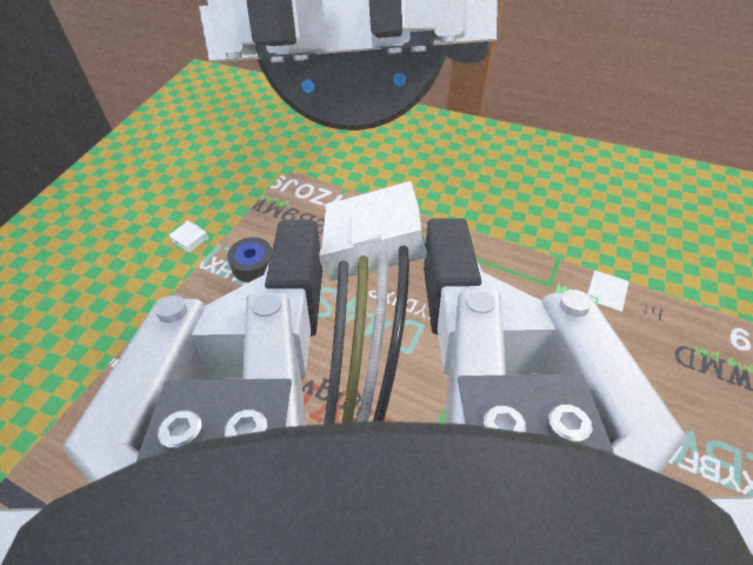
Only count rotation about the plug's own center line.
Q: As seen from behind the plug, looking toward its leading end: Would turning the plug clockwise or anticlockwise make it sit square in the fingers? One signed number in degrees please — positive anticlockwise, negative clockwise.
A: -17.1
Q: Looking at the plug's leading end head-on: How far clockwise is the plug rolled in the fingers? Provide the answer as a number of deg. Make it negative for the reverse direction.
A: 17.1
